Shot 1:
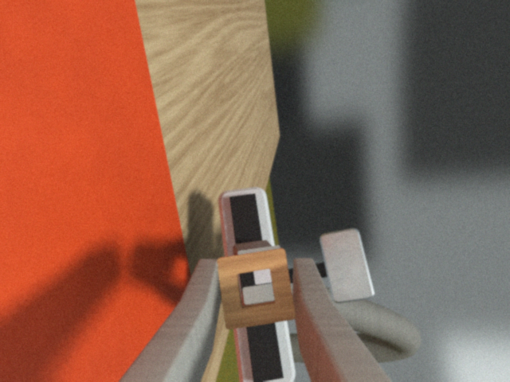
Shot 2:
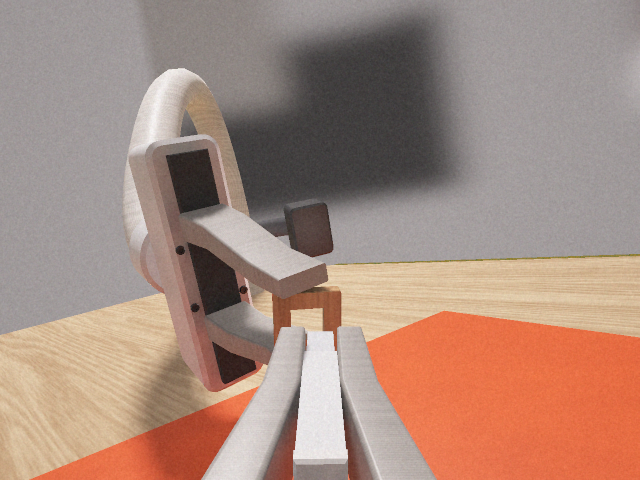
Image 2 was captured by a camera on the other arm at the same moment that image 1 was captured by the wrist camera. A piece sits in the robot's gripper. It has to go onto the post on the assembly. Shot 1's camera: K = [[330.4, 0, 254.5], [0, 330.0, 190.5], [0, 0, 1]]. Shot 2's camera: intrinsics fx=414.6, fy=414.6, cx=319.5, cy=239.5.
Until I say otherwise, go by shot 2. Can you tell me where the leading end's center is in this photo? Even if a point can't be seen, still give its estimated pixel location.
x=307, y=324

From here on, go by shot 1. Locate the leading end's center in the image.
x=255, y=286

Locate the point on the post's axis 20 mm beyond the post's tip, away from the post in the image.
x=257, y=273

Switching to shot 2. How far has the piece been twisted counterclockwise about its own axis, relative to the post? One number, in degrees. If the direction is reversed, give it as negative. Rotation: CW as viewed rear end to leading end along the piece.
0

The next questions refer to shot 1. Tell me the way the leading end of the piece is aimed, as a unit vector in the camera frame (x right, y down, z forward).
[0.02, 0.14, 0.99]

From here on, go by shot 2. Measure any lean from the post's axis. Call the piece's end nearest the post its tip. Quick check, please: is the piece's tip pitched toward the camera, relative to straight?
No

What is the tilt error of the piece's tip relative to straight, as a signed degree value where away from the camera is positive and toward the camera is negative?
+5°

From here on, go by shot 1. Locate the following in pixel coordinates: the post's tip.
x=263, y=273

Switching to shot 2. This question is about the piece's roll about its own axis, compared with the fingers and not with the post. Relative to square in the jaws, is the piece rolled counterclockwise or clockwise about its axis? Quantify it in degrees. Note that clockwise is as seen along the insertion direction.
8 deg counterclockwise

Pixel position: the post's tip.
x=320, y=343

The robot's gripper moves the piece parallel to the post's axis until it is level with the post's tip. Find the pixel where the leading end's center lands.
x=305, y=347

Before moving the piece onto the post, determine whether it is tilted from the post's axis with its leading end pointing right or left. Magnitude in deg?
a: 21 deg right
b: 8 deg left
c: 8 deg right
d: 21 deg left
c

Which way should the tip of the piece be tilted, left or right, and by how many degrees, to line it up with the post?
Left, 8 degrees

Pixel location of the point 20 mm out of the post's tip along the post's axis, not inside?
x=320, y=321

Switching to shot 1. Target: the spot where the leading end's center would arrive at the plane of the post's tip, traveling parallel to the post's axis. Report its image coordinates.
x=261, y=285

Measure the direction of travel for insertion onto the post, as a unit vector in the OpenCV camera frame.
[0.12, 0.26, 0.96]

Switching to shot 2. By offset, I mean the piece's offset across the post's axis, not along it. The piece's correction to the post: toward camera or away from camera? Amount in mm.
Toward camera, 2 mm.

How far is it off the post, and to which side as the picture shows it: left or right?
5 mm to the left

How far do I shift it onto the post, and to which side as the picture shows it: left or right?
5 mm to the right

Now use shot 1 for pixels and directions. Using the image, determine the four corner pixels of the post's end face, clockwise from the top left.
x=252, y=266, x=270, y=263, x=273, y=281, x=255, y=284
